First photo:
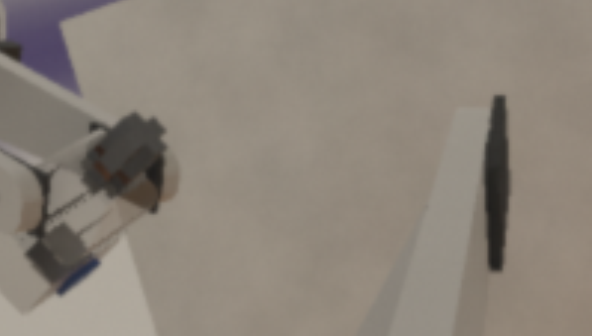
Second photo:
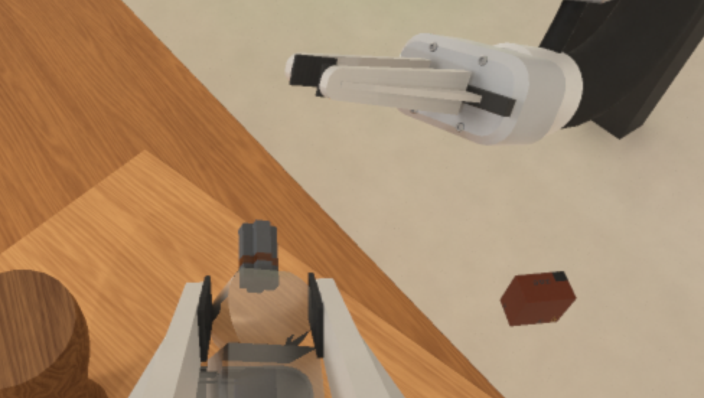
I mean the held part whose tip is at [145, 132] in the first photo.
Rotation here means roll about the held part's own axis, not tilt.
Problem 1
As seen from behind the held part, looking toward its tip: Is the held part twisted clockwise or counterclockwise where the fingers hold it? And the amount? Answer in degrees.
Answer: Clockwise, 19°
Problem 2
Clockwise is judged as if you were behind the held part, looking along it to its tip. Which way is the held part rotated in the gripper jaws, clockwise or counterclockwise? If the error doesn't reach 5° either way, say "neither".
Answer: Clockwise
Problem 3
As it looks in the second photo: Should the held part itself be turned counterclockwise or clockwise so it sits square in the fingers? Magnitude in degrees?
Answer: Counterclockwise, 19°
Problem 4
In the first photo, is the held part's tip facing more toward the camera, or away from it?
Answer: Toward
